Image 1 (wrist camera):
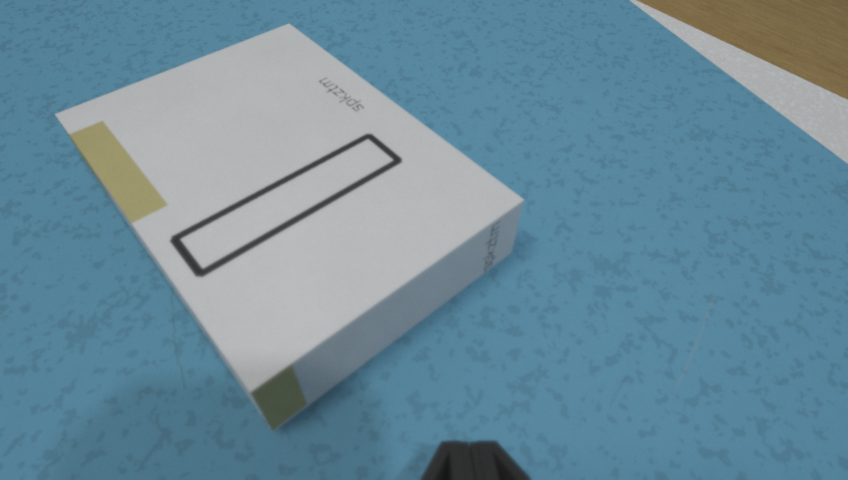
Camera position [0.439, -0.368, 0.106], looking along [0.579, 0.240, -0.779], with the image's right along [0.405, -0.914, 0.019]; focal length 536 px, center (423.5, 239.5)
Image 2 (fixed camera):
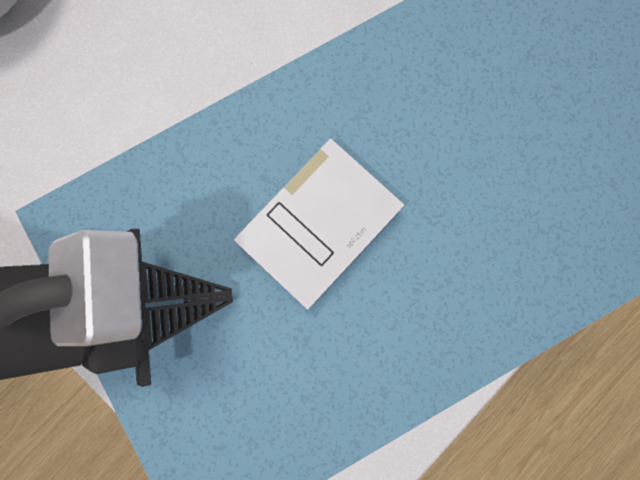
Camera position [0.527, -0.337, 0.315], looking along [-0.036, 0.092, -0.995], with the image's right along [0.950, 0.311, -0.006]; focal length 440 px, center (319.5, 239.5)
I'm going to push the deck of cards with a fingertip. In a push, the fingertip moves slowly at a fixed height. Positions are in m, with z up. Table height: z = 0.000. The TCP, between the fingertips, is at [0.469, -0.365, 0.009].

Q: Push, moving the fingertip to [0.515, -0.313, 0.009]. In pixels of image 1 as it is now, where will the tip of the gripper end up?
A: [339, 194]

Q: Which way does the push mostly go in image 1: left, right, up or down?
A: up

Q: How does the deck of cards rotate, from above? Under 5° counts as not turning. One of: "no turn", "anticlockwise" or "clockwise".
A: anticlockwise

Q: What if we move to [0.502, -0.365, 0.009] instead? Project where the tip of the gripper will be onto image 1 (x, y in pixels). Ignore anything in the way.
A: [524, 310]
